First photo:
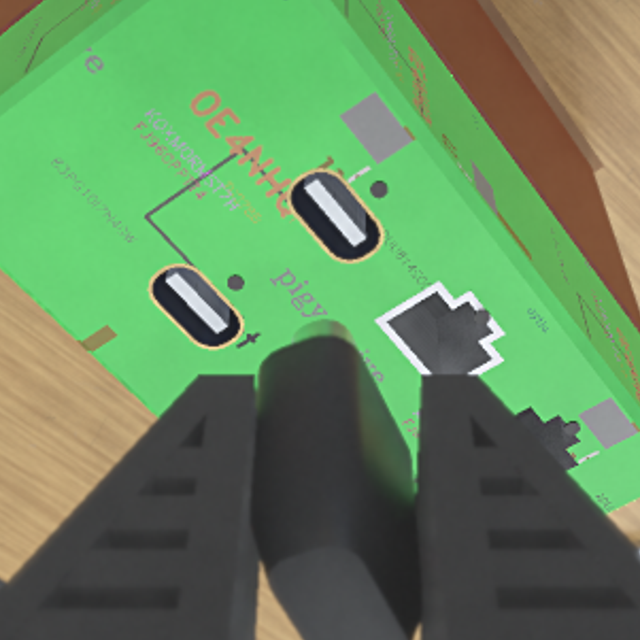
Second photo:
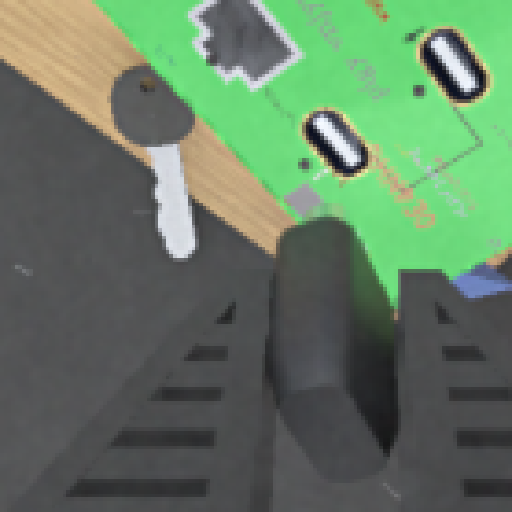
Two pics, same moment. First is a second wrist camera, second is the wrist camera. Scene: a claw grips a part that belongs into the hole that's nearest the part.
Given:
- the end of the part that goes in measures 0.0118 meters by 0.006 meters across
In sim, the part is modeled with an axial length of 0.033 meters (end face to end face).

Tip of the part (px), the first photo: (335, 367)
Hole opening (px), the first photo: (335, 216)
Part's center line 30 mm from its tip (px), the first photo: (339, 585)
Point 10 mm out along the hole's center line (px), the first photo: (335, 263)
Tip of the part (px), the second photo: (337, 239)
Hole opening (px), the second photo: (337, 143)
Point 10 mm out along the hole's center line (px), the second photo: (337, 178)
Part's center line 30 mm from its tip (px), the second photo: (334, 412)
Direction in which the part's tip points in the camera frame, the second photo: [0.01, -0.63, 0.78]
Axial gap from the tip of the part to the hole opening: 27 mm
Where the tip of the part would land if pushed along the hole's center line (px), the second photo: (337, 135)
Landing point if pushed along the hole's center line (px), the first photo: (336, 228)
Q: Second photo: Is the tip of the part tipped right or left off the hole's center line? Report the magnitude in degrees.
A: Right, 1 deg
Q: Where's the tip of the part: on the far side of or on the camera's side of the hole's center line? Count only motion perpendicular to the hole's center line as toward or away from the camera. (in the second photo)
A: Camera's side
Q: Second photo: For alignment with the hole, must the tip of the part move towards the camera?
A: No
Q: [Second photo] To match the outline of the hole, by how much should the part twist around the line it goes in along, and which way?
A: Anticlockwise, 13°.
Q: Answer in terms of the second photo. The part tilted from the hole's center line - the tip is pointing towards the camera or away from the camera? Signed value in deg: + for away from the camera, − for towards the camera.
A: -1
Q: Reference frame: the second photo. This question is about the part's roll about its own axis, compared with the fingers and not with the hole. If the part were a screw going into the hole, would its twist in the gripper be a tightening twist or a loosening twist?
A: It would be a loosening twist of 23 degrees.
